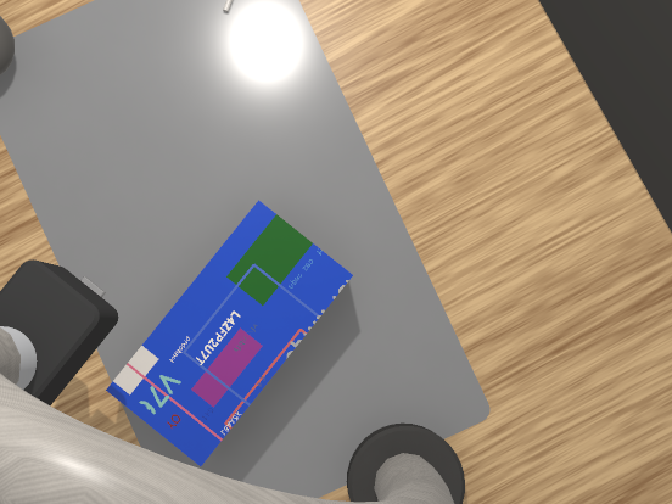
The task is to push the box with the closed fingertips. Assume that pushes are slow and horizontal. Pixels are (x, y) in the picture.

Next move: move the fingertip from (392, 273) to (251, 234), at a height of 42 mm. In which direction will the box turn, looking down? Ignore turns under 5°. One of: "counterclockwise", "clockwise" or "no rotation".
counterclockwise
